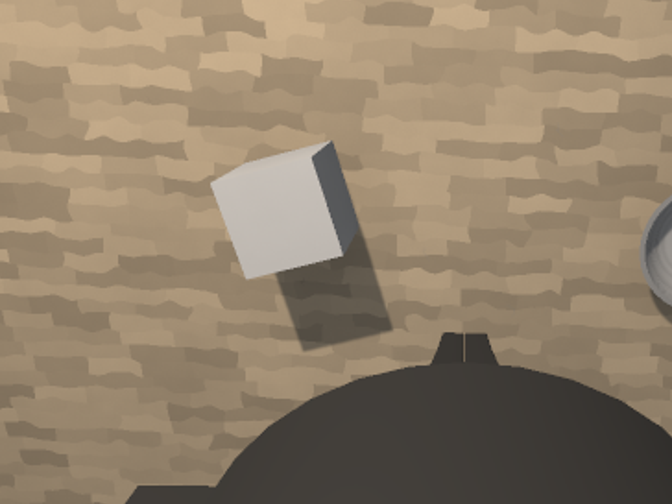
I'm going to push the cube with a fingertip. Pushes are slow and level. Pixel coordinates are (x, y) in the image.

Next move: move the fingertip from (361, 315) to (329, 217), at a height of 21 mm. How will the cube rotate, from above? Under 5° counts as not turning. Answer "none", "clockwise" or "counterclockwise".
counterclockwise
